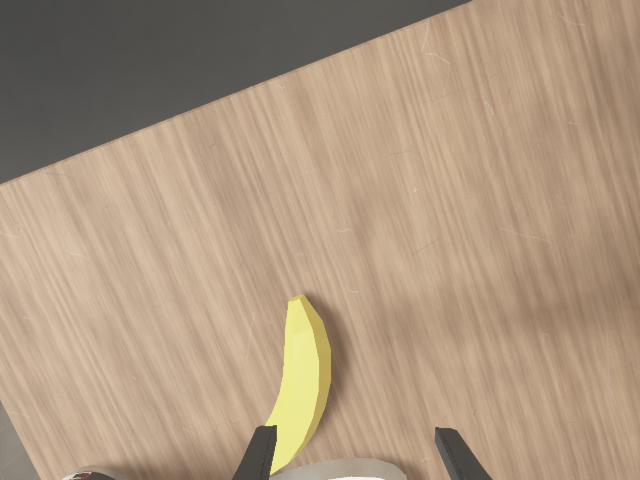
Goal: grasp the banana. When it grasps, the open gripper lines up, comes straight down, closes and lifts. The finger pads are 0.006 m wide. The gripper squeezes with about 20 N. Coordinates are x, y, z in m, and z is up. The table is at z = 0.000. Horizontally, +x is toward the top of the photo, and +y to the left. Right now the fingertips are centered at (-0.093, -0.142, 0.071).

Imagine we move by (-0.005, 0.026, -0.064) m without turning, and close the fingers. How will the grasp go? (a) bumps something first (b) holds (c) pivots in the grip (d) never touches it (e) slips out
b

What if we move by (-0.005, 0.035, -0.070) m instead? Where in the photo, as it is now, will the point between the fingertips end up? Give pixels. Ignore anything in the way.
(285, 355)

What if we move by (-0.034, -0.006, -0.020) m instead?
(364, 471)
